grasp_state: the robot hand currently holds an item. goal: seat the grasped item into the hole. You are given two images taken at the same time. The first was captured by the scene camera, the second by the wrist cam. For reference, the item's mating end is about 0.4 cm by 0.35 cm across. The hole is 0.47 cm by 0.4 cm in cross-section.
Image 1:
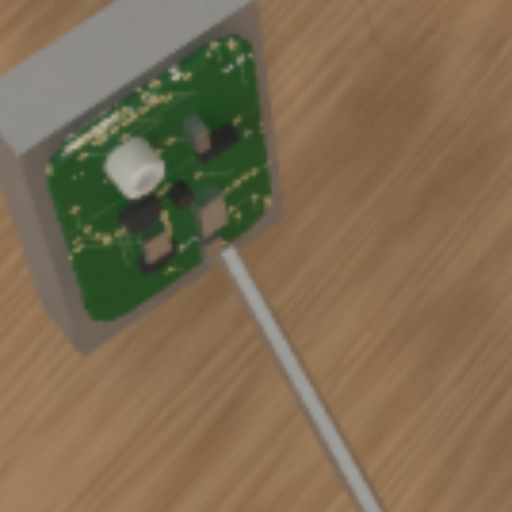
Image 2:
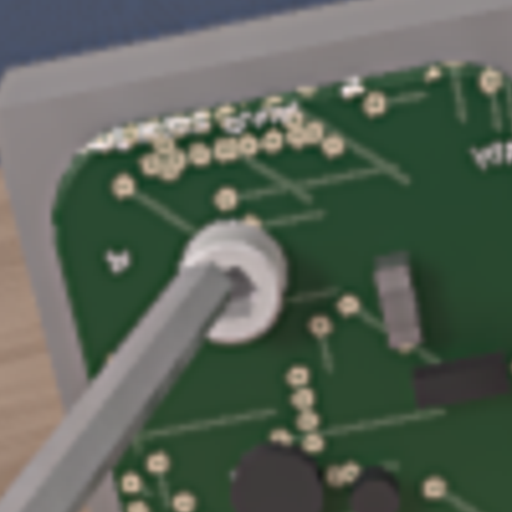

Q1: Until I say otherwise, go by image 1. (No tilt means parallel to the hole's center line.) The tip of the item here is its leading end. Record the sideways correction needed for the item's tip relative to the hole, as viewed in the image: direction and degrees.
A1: Left, 9°

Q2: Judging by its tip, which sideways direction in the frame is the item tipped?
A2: Right

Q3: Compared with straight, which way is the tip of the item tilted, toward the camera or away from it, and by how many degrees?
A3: Away from the camera, 4°

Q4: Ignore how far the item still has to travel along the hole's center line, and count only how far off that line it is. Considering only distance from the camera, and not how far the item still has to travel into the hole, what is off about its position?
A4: It is too close to the camera

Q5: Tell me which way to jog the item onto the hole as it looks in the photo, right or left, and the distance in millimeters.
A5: Left, 2.7 millimeters

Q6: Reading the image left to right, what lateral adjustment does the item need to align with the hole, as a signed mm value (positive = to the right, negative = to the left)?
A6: -2.7 mm
